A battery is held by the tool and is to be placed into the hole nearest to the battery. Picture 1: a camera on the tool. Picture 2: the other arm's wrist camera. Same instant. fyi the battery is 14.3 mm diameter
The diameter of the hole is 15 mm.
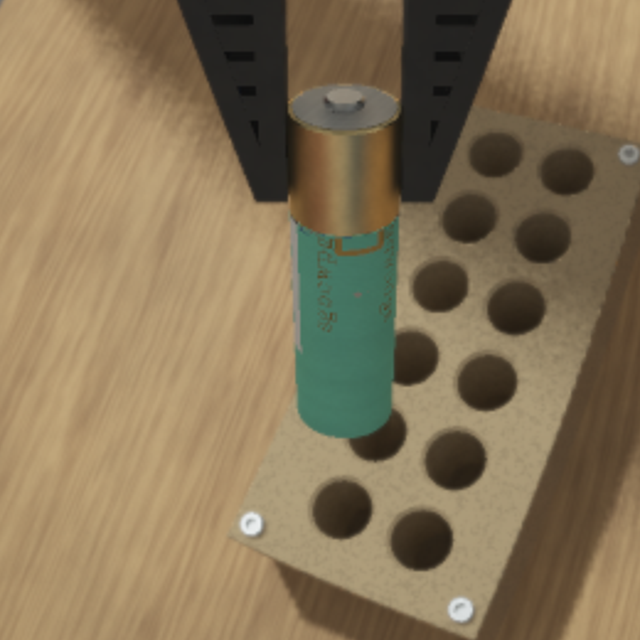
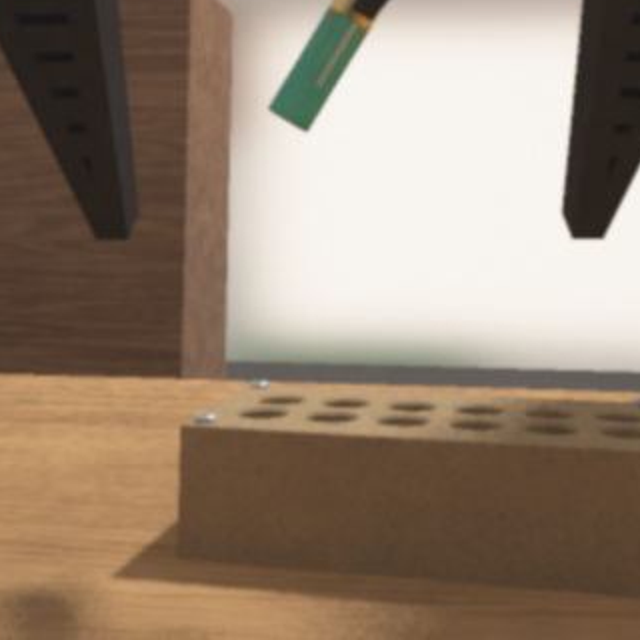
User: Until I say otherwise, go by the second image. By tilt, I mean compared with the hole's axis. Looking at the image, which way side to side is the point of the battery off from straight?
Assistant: Left
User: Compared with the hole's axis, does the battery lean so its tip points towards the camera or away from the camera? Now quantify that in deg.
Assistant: 9.3 degrees away
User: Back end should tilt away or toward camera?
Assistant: away
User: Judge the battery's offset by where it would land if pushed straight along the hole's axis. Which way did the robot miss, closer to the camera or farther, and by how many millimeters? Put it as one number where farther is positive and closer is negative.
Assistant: -3 mm
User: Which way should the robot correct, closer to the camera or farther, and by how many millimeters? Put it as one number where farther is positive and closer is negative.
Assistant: +3 mm
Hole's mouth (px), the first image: [421, 539]
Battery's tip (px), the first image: [344, 406]
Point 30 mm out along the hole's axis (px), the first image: [395, 515]
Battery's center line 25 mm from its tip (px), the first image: [344, 273]
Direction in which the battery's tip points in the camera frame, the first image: [0.00, 0.90, 0.45]
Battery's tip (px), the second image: [287, 121]
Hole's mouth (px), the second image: [261, 412]
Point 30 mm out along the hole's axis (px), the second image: [263, 311]
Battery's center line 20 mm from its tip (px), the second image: [321, 64]
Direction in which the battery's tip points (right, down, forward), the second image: [-0.52, 0.85, 0.05]
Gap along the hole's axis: 87 mm
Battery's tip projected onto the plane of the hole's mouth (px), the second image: [282, 414]
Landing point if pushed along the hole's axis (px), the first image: [437, 516]
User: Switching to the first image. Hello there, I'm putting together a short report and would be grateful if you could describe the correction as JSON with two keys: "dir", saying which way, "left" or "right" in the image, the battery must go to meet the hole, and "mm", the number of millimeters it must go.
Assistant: {"dir": "left", "mm": 4}
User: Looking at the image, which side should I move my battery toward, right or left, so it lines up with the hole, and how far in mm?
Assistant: Left, 4 mm
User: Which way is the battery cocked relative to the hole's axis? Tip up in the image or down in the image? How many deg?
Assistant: 28.1 degrees down
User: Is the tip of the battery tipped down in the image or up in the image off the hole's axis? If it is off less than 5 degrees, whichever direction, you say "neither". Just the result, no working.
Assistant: Down
